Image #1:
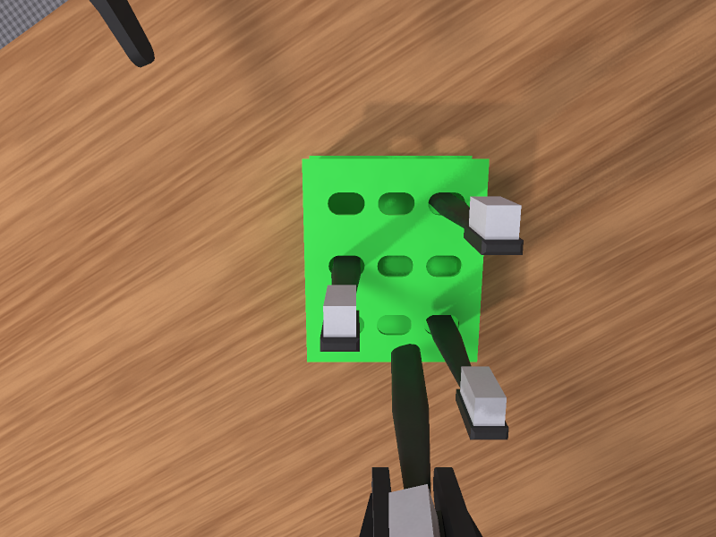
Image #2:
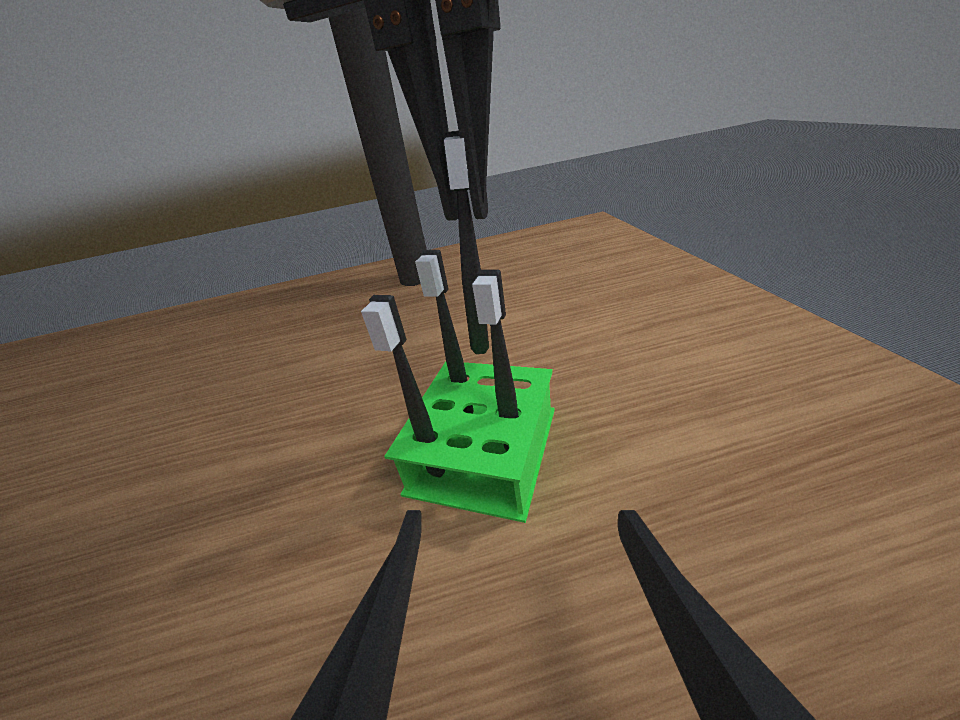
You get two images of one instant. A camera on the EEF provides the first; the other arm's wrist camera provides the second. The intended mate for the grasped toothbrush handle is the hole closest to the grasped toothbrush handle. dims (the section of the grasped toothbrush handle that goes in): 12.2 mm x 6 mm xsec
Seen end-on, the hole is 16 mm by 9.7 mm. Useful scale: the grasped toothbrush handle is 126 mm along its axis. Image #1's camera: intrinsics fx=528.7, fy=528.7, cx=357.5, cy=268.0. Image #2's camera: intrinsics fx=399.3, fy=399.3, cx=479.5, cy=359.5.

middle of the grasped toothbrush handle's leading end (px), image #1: [405, 348]
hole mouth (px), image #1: [394, 325]
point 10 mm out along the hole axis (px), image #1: [395, 333]
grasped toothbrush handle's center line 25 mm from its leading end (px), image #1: [407, 375]
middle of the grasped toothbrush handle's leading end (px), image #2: [480, 352]
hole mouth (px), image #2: [488, 380]
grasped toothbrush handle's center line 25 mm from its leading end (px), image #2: [476, 319]
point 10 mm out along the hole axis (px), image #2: [486, 368]
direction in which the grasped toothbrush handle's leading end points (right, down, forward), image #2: [0.09, 0.81, 0.58]
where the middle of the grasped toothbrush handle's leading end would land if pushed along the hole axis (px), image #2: [484, 377]
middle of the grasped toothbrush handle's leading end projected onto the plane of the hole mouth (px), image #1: [401, 330]

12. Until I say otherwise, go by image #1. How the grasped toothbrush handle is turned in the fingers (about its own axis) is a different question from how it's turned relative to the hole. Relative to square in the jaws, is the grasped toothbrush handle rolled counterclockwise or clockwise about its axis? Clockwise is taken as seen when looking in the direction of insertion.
counterclockwise

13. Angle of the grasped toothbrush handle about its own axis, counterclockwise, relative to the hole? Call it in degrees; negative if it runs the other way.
17

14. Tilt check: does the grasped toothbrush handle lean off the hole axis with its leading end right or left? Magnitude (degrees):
3 degrees right

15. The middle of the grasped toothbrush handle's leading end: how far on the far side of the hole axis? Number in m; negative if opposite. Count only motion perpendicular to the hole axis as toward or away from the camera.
0.0034

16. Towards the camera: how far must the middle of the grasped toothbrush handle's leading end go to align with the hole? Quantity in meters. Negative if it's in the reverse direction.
0.0034

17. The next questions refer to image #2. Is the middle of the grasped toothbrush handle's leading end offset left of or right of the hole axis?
left

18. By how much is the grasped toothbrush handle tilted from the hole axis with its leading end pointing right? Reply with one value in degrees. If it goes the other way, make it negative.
-3

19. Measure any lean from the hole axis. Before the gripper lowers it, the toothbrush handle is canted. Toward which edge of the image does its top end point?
Right
